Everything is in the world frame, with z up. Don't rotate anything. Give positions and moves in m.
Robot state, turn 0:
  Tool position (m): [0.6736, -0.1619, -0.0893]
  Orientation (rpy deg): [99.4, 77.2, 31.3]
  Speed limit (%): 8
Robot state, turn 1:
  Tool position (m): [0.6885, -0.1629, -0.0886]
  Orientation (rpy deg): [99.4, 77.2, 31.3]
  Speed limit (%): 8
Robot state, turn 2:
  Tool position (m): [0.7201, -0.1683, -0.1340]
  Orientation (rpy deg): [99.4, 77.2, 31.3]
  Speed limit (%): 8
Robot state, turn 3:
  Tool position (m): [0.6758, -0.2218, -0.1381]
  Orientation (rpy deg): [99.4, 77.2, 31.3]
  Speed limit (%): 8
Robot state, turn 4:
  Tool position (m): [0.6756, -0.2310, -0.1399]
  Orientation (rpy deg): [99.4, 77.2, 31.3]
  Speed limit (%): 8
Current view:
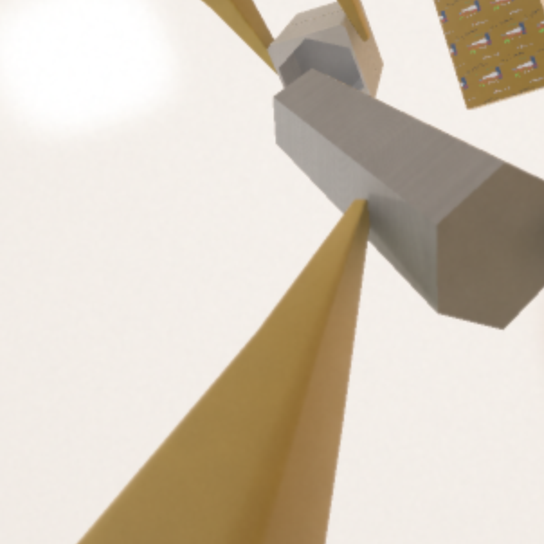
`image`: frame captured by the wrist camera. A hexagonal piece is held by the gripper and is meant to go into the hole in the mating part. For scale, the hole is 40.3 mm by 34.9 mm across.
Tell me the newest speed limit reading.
8%

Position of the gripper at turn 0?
[0.6736, -0.1619, -0.0893]

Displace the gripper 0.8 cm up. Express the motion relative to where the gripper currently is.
[0.0000, 0.0000, 0.0080]
